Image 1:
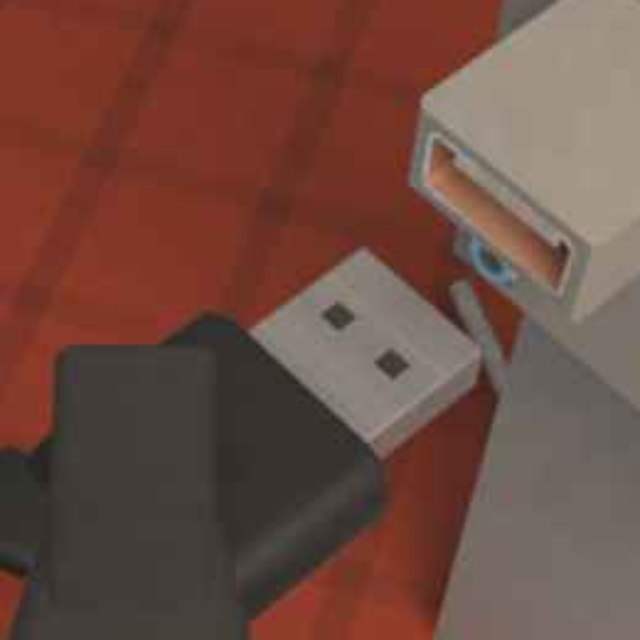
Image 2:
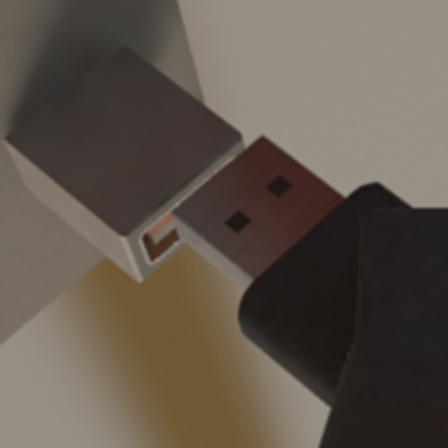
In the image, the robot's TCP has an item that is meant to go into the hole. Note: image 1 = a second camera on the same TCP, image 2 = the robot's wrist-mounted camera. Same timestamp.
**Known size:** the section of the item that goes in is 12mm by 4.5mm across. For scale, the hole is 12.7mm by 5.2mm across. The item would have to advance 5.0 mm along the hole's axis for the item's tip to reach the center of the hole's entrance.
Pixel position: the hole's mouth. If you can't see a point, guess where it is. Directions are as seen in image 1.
(495, 213)
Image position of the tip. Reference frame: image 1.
(420, 314)
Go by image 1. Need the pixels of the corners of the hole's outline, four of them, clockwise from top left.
(433, 133), (571, 246), (557, 293), (425, 182)
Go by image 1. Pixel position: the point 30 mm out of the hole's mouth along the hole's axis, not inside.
(158, 464)
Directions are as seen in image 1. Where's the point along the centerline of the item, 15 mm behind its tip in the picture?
(264, 433)
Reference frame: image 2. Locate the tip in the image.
(220, 184)
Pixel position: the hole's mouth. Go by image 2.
(192, 210)
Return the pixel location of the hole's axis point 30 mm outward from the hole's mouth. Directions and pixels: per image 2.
(410, 384)
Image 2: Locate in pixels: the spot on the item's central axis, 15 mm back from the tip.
(332, 273)
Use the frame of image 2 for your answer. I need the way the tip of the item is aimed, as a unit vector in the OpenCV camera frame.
[-0.75, -0.57, 0.34]
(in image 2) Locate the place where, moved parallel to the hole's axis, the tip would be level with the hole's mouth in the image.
(184, 156)
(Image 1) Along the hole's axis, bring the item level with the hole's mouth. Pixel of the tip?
(469, 277)
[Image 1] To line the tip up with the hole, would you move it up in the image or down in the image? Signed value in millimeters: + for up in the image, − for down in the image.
+2
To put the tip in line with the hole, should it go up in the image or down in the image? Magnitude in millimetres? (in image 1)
up, 2 mm
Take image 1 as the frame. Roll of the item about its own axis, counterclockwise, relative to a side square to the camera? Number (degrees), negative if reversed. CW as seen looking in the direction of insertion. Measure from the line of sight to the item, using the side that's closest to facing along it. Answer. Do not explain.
+23
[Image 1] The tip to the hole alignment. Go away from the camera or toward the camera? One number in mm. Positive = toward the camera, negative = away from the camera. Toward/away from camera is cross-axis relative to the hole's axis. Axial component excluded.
+8
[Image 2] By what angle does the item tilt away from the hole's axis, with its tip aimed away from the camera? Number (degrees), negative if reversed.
0
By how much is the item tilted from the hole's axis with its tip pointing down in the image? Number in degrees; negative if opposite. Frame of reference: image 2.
0
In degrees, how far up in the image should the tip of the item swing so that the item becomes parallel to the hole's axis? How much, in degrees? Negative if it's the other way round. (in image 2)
0
